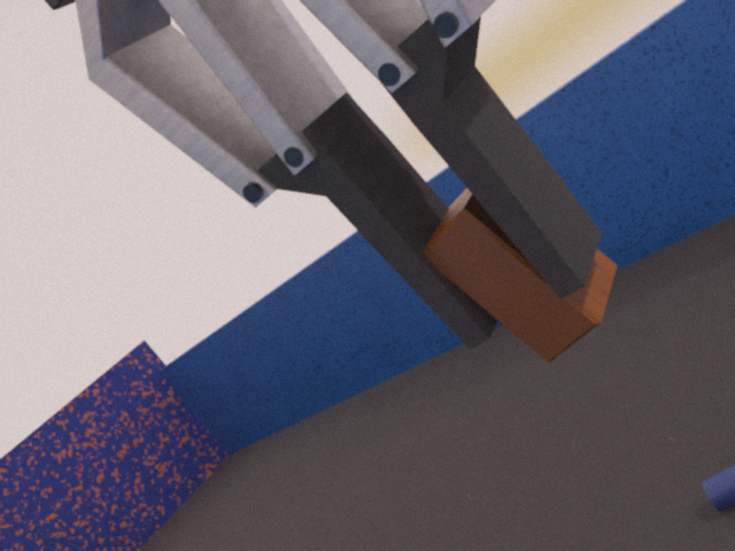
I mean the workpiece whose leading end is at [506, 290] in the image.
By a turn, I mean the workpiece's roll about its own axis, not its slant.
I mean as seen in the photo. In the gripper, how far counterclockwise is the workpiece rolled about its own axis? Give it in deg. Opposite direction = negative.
10.7
